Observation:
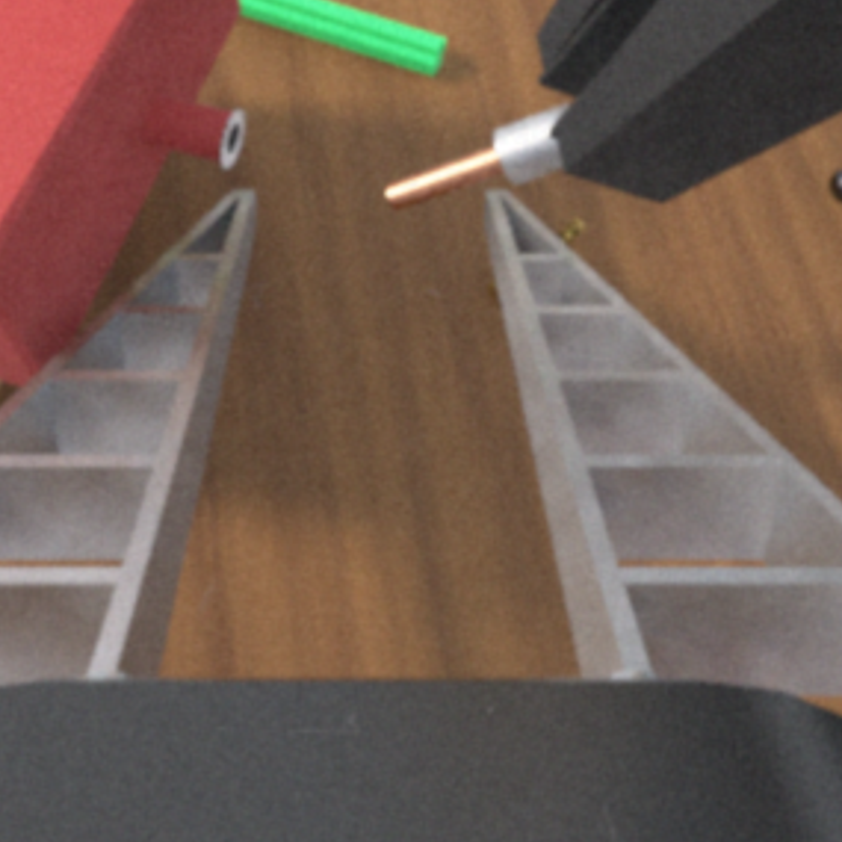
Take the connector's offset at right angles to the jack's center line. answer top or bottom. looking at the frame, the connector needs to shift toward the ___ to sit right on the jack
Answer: top
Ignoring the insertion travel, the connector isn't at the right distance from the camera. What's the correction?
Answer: Bring it closer to the camera.
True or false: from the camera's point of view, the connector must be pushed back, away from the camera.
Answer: False
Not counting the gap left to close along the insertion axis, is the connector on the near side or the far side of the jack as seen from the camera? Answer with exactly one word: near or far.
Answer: far
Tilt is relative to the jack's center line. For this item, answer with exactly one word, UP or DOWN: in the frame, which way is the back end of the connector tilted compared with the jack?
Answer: UP
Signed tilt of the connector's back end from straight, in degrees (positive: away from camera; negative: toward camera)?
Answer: -14°
